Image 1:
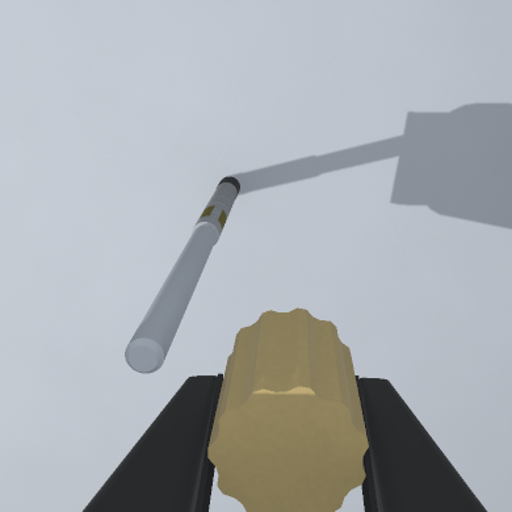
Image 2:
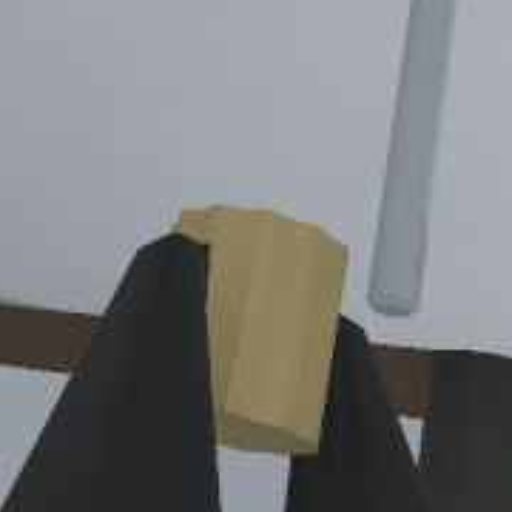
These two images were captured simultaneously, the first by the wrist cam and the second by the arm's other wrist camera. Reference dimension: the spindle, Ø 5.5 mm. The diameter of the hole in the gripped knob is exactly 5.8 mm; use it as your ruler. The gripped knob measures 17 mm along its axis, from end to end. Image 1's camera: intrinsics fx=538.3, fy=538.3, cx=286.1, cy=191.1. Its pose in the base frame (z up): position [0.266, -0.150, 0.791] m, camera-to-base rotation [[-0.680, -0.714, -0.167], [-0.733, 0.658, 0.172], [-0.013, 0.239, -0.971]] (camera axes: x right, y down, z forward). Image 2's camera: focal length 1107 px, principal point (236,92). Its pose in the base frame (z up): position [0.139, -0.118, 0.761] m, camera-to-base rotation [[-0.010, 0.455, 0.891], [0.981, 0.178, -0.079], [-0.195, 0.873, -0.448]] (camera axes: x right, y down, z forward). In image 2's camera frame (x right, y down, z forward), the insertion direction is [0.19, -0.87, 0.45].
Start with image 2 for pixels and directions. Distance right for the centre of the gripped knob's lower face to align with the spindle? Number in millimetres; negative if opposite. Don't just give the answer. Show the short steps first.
Leading end at (260,241), spindle at (391,311)
Gap along the axis ≈ 0.2 mm
Pushed straight on, it lands at (260,239)
Its miss has a component of 140.4 px left
Scale that way ≈ 10.23 px/mm
Offset = 140.4 / 10.23 = 13.7 mm
Answer: 13.7
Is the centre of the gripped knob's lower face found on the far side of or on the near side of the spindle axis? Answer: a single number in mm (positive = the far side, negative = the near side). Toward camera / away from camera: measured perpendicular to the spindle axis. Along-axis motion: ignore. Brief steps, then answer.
Image 2: leading end at (260,241), spindle at (391,311)
Image 1: leading end at (289,364), spindle at (143,358)
Let g be the gap along the axis, d the offset away from image 2's camera, and s the offset to the right in image 2
s ≈ -13.7 mm
In image 2 it looks -4.3 mm out along the axis: 0.96 g + 0.29 d + 0.02 s = -4.3
In image 1 it looks 18.0 mm across the axis (right is positive): -0.95 d - 0.31 s = 18.0
Solving: g = 0.2 mm, d = -14.5 mm
Answer: -14.5
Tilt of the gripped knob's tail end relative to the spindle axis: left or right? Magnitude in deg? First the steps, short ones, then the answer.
Leading end at (260,241)
10 mm back along its center line: (239,345)
If it were straight, that would be at (239,345)
The difference has a component of 0.0 px left
At about 11.2 px/mm, that's 0.0 / 11.2 = 0.0 mm
Its tail end leans asin(0.0 / 10) = 0° that way
Answer: 0 degrees
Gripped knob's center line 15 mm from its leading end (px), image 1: (288,440)
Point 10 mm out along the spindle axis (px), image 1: (120,404)
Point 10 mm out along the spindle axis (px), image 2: (378,407)
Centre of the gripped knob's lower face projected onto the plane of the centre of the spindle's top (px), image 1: (289,363)
